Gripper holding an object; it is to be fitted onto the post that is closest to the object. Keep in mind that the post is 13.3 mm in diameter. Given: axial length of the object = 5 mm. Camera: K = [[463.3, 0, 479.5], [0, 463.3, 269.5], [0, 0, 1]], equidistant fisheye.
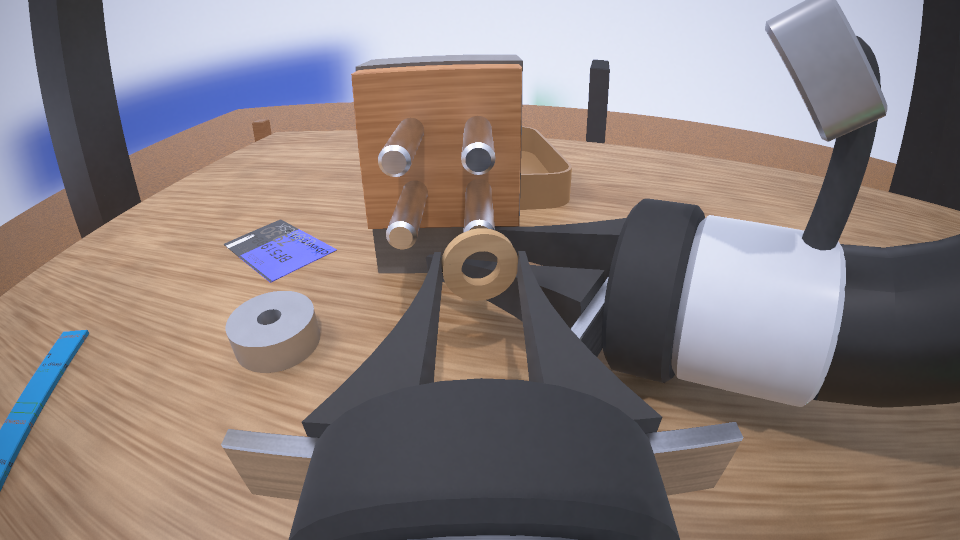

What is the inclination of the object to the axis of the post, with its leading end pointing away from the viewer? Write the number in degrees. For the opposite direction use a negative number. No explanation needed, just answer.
0.1

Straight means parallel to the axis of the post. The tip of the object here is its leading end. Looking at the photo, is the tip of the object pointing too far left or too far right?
It's pointing too far left.

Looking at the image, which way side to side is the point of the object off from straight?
Left

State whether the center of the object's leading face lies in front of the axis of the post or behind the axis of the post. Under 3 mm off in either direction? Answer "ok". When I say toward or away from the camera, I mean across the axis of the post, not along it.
Behind

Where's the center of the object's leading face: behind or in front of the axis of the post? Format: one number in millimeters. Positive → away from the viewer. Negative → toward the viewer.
4.7
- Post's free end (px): [479, 235]
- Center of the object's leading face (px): [478, 262]
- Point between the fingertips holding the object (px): [479, 263]
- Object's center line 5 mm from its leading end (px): [481, 268]
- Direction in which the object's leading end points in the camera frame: [-0.19, -0.50, 0.84]
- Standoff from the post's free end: 13.5 mm
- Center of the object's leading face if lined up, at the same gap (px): [479, 251]
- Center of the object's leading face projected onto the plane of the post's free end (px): [478, 246]
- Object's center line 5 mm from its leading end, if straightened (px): [478, 268]
